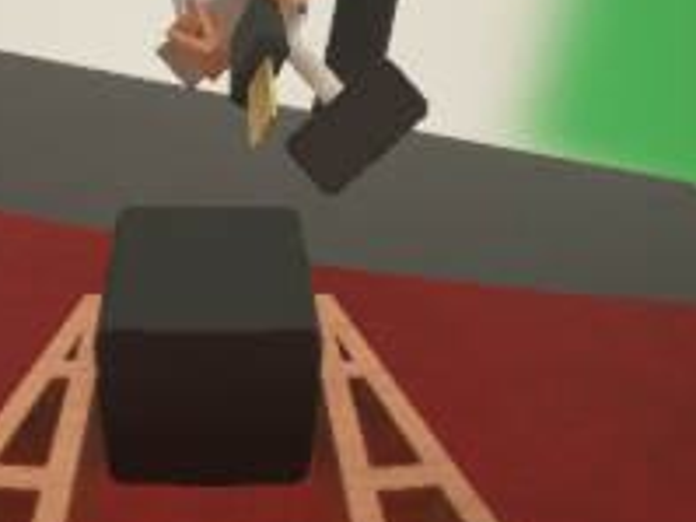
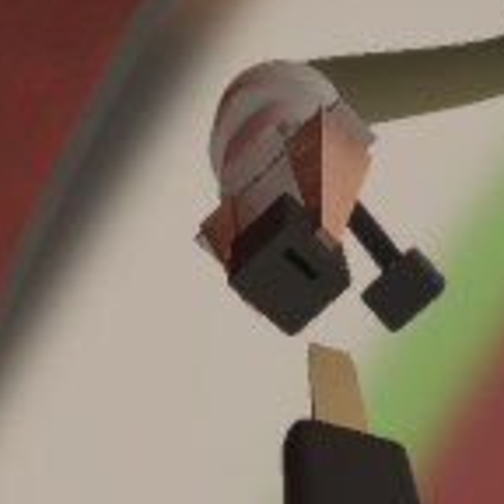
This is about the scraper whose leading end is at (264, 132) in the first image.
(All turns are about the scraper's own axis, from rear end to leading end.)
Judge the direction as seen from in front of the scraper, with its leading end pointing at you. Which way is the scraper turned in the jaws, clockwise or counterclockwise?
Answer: Counterclockwise
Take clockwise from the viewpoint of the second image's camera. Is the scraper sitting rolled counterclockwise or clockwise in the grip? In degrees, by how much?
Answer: Clockwise, 21°
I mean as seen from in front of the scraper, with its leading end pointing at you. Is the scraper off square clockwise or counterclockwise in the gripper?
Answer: Counterclockwise
